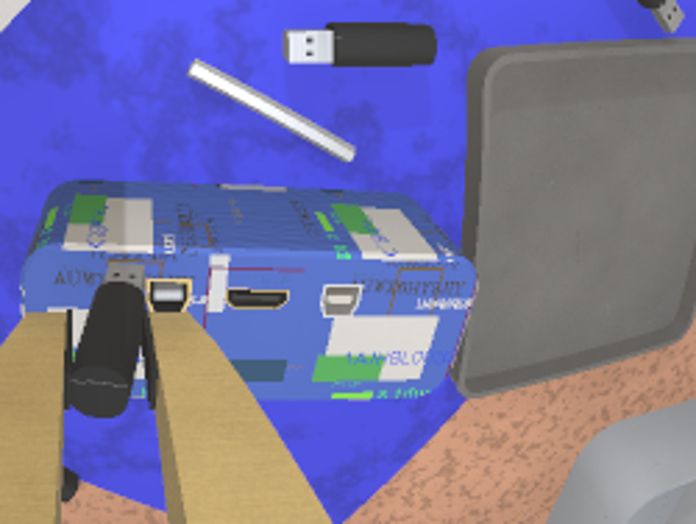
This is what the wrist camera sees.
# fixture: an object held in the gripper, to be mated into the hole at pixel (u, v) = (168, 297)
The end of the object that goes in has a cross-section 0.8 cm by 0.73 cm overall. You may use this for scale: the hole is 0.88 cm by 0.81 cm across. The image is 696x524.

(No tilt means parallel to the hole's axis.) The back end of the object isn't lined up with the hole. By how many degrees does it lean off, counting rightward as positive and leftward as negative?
-6°
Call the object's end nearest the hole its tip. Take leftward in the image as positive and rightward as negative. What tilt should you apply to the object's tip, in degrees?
6°
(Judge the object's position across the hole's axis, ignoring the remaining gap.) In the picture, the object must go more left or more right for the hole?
More right
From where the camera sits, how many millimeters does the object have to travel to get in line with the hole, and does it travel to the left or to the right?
9.4 mm, to the right
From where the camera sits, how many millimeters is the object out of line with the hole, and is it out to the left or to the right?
9.4 mm, to the left
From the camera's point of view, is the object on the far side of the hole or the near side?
The near side
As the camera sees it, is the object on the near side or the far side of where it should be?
the near side
